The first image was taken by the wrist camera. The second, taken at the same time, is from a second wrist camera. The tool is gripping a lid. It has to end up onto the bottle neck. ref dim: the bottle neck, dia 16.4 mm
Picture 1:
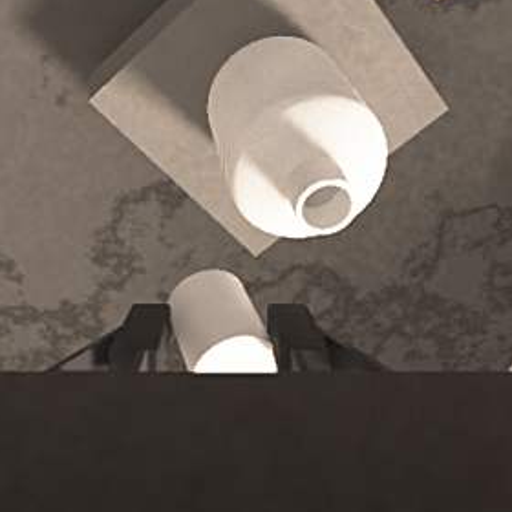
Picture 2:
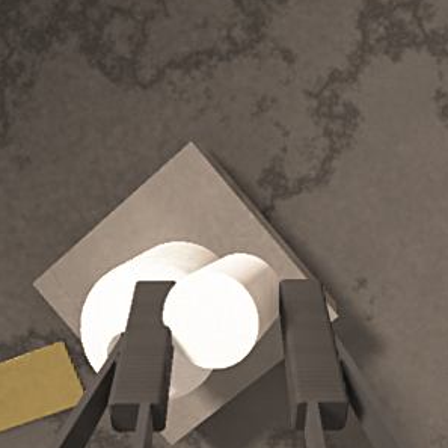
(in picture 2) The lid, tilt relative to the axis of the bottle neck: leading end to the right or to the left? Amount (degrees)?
Right, 9 degrees

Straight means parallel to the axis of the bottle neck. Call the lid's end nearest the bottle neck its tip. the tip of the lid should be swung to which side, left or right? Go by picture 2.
left

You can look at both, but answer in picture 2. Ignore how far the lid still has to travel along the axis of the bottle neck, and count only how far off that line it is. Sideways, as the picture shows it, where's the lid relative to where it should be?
Too far right

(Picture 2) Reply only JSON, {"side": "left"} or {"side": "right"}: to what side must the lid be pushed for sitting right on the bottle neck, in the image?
{"side": "left"}

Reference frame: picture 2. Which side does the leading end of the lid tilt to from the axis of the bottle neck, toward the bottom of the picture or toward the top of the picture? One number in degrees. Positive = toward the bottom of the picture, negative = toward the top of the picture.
1

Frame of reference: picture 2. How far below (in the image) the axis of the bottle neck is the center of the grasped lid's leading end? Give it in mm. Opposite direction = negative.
-20.0

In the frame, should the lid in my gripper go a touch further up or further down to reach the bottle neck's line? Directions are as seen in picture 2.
down
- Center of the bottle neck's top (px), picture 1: [326, 207]
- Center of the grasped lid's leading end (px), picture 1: [205, 301]
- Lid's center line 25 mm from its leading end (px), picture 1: [235, 368]
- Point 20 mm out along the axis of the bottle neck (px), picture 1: [348, 252]
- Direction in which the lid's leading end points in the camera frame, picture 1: [-0.29, -0.58, 0.76]
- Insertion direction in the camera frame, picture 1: [-0.13, -0.59, 0.79]
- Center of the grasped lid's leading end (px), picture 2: [242, 294]
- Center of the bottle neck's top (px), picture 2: [129, 354]
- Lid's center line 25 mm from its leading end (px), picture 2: [211, 319]
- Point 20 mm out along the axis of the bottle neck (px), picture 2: [105, 381]
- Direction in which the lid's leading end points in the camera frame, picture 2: [0.27, -0.13, 0.95]
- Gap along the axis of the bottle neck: 9.2 mm
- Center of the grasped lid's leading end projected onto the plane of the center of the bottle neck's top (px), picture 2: [246, 286]
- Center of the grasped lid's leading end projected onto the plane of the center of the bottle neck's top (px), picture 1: [201, 280]

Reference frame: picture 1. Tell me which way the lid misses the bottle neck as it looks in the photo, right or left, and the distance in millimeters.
Left, 36.9 millimeters

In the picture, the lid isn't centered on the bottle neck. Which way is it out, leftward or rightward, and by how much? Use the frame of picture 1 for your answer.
Leftward, 36.9 mm

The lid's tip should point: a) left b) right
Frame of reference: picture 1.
b

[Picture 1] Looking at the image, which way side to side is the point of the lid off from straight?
Left

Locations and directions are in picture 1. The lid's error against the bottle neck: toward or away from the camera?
Away

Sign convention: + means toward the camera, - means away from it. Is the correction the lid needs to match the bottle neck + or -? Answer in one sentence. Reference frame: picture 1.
The correction is +.
